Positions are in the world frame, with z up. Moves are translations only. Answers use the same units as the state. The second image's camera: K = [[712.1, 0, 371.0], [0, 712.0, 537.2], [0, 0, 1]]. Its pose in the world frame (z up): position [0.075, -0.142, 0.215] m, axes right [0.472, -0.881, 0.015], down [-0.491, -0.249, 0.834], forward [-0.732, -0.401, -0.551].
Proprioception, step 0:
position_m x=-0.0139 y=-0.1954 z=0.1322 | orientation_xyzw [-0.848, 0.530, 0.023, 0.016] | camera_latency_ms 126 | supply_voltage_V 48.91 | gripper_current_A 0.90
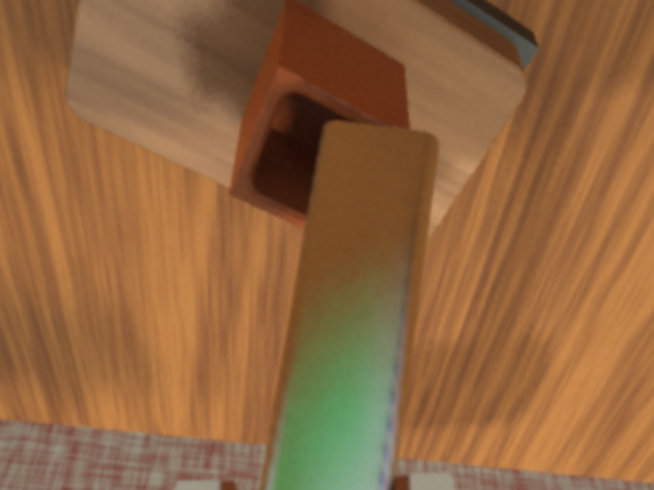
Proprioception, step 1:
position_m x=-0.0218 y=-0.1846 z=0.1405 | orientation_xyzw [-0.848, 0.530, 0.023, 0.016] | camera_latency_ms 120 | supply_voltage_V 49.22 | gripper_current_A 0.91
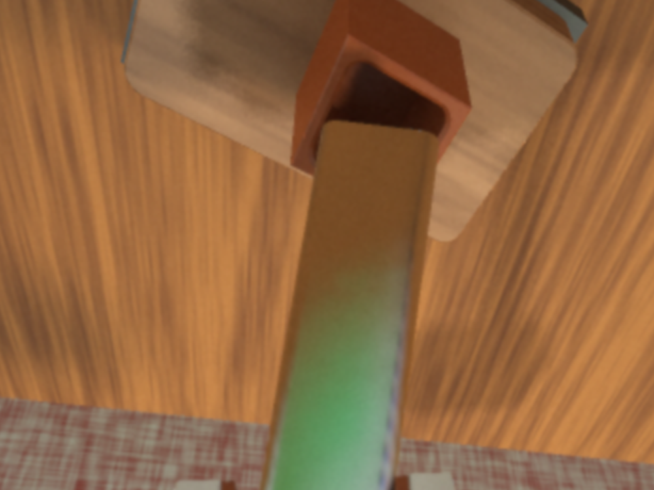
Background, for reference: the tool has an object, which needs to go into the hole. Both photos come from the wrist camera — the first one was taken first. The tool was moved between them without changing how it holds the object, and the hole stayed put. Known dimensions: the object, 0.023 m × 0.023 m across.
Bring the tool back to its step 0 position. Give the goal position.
x=-0.0139 y=-0.1954 z=0.1322

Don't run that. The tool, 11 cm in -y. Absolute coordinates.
x=-0.0218 y=-0.2946 z=0.1405

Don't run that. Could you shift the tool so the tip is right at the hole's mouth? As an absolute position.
x=-0.0237 y=-0.1855 z=0.1256
